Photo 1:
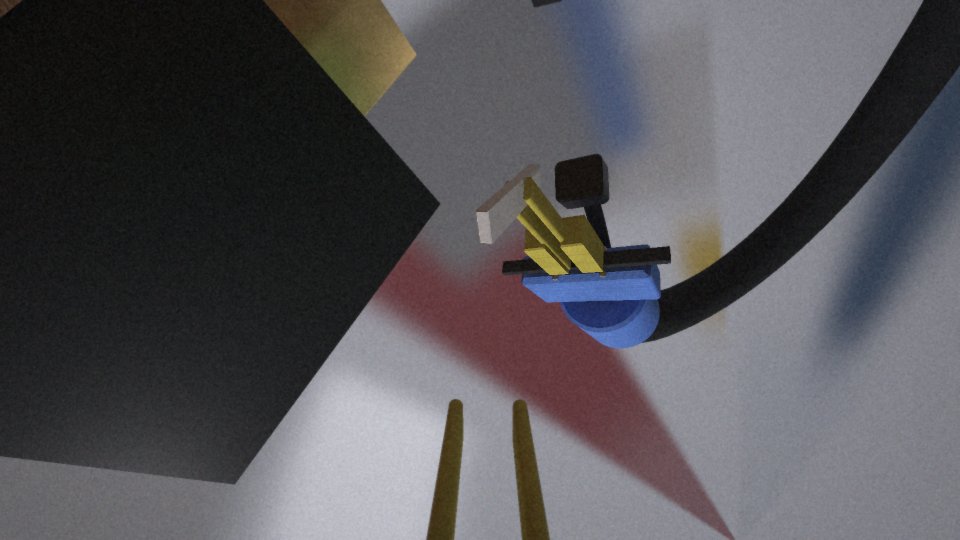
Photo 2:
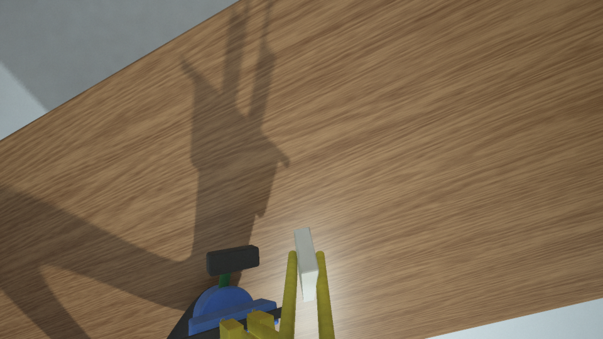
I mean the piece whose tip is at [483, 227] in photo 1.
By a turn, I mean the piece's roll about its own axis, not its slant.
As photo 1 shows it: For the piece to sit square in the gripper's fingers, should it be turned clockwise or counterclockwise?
counterclockwise

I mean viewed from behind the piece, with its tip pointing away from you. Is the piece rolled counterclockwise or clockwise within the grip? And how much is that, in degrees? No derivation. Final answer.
12° counterclockwise
